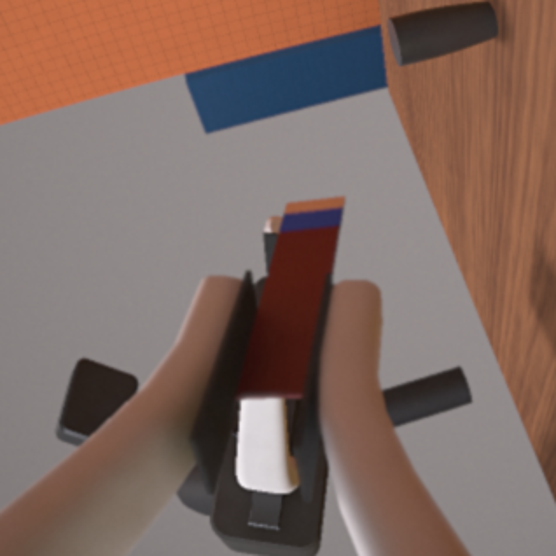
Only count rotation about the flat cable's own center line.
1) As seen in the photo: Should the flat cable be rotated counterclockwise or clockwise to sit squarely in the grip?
Clockwise
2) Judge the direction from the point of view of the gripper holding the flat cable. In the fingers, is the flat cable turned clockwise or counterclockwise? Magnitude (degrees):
Counterclockwise, 8.4 deg
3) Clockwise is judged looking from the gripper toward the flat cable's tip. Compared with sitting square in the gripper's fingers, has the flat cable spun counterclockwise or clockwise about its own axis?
Counterclockwise
